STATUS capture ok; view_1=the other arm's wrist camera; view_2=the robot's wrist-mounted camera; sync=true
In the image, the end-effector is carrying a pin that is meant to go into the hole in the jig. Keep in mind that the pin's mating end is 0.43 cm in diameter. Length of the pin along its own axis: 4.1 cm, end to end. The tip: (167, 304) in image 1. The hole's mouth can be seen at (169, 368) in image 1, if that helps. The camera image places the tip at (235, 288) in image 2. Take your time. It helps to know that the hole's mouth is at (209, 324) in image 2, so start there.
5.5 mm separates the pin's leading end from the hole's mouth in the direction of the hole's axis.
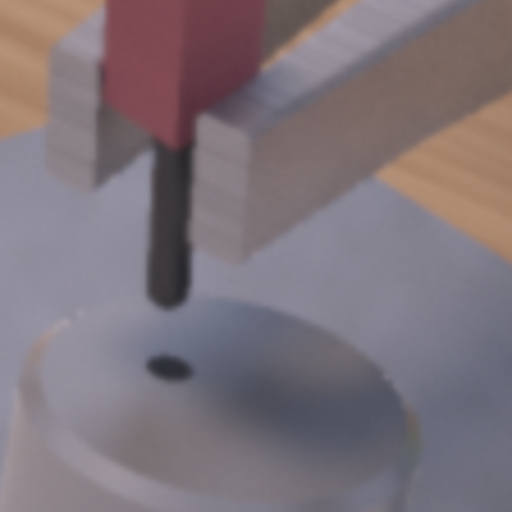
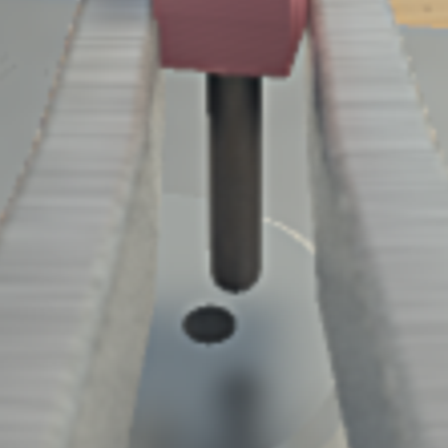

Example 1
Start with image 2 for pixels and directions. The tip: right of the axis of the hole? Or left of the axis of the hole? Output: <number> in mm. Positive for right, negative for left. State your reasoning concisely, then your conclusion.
Tip at (235, 288), hole at (209, 324)
Gap along the axis ≈ 5.5 mm
Pushed straight in, it lands at (237, 334)
Its miss has a component of 27.3 px right
Scale that way ≈ 11.95 px/mm
Offset = 27.3 / 11.95 = 2.3 mm
Answer: 2.3

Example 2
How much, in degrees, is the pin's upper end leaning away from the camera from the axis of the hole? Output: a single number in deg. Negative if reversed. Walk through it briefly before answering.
If it were straight, the pin would be seen about 45° from end-on
It's seen about 54° from end-on
Its upper end leans 54 - 45 = 9° away from the camera, so its tip points towards the camera
Answer: 9
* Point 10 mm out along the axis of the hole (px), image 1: (186, 279)
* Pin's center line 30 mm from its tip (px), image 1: (182, 43)
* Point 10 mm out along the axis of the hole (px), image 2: (205, 239)
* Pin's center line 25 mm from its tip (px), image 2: (233, 19)
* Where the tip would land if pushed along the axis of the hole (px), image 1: (157, 353)
